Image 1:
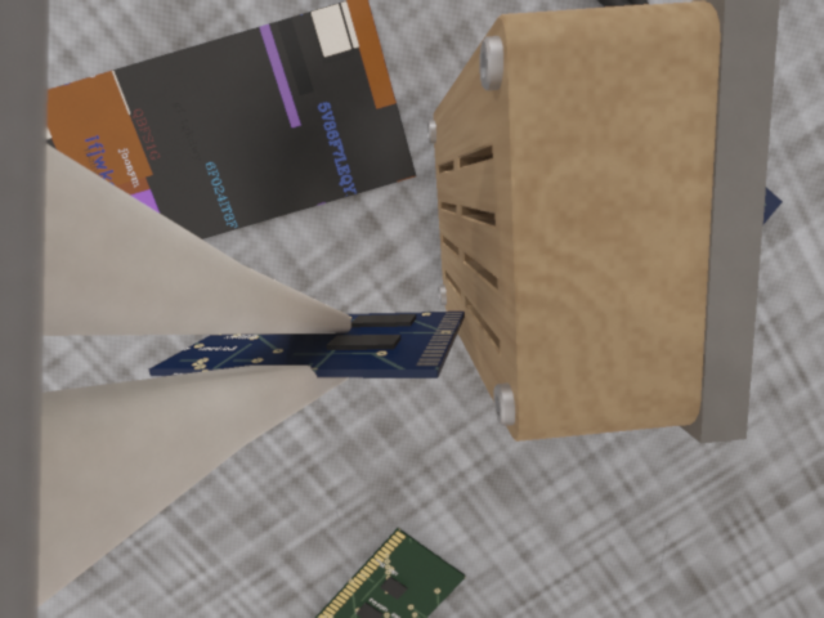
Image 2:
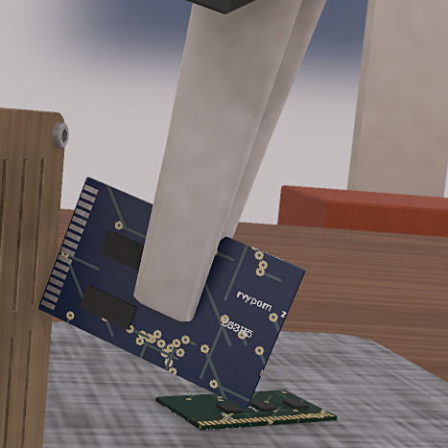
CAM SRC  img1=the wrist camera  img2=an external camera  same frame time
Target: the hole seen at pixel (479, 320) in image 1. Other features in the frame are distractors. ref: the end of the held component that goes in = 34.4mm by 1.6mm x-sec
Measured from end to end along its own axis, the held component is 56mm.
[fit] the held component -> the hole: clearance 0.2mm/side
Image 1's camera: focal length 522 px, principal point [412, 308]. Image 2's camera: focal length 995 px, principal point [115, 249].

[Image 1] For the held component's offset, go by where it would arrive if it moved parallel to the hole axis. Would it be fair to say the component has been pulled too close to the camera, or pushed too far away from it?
pushed
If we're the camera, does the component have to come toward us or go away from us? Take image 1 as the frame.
toward us
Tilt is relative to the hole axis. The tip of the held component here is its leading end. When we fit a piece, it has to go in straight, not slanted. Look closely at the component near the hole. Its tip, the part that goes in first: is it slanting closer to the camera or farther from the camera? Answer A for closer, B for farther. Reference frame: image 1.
A
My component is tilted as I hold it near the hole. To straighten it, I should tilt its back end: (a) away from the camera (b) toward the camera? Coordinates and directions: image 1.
b
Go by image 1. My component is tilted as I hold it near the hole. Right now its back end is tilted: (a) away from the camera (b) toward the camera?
a
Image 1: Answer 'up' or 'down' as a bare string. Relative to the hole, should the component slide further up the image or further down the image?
up
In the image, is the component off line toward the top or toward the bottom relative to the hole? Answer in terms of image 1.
Toward the bottom
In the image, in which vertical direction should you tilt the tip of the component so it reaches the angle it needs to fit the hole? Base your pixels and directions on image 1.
Up
